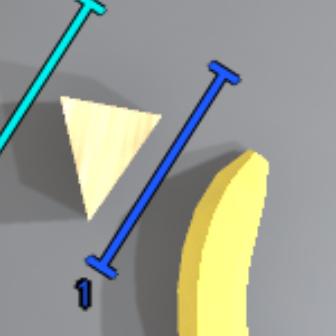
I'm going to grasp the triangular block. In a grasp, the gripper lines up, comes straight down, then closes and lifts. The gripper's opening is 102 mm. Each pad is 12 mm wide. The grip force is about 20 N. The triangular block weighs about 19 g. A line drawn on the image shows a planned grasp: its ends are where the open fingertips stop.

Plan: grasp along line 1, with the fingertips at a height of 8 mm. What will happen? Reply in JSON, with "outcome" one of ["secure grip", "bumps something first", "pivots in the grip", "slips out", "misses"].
{"outcome": "misses"}
